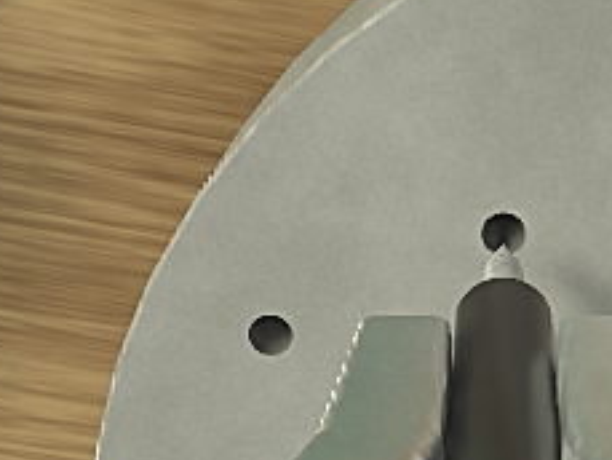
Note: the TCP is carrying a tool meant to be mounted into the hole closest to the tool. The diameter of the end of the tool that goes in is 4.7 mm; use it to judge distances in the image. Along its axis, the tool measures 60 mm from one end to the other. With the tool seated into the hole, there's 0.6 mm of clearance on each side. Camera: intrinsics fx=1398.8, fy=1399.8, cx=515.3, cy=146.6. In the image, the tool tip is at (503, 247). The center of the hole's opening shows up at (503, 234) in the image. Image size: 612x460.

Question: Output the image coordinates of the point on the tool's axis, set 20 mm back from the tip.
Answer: (503, 323)
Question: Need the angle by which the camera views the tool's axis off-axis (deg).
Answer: 25
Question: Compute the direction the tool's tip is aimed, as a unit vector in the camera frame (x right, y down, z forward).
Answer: [-0.01, -0.35, 0.94]
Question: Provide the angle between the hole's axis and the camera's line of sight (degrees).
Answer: 21
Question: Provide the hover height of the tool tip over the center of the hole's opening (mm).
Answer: 5
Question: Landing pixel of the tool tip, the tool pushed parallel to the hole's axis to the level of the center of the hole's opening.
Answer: (503, 232)
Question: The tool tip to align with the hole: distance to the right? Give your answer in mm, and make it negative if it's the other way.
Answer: 0
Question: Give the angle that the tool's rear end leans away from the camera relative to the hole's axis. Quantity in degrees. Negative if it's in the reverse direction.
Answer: 4
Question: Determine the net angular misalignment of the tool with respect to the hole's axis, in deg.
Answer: 4
